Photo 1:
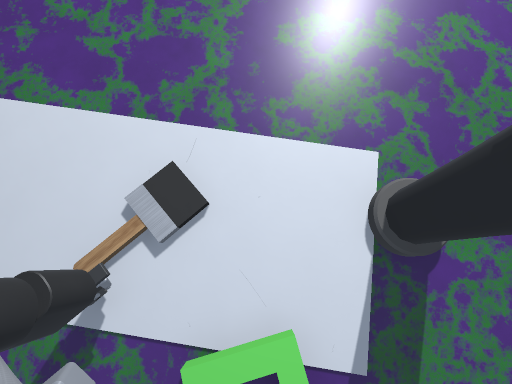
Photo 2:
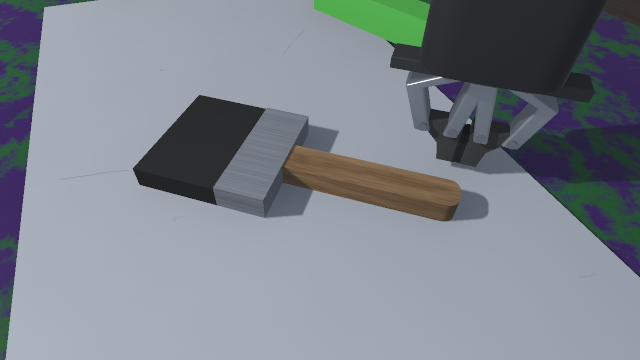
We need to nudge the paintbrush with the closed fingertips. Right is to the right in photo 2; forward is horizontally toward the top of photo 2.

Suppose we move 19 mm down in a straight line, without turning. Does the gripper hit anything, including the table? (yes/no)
yes
